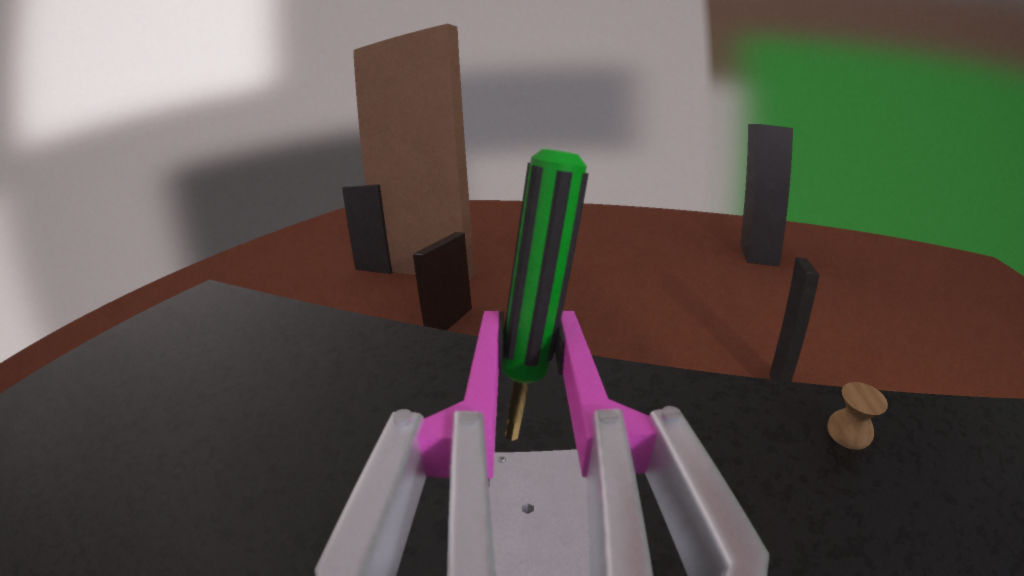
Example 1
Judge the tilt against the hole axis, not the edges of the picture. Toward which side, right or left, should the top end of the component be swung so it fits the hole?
left
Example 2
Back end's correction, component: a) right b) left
b
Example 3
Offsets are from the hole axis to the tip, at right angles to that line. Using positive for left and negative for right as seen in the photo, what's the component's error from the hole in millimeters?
+5.0 mm
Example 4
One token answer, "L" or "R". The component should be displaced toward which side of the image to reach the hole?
R
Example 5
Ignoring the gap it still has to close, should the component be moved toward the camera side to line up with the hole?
Yes
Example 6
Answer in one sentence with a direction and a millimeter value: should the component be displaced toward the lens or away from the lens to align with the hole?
It should be displaced 8.1 mm toward the lens.
